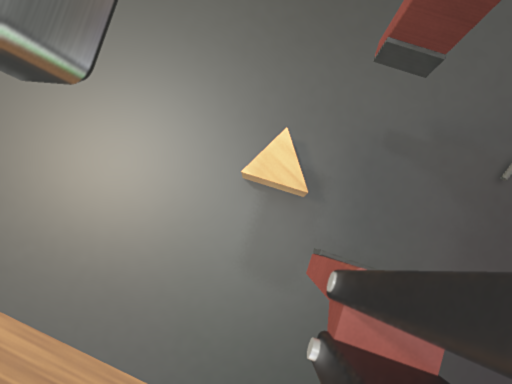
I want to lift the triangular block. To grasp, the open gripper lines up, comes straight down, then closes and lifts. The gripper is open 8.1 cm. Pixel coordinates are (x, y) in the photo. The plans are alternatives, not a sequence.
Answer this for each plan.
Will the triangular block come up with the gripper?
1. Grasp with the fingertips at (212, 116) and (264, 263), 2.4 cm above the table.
No.
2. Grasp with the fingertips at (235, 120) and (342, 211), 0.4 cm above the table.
Yes.
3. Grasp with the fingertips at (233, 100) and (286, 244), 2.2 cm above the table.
No.
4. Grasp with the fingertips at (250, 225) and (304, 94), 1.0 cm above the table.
Yes.
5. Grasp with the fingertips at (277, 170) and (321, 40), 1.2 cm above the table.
No.
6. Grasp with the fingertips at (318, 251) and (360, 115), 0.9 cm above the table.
No.
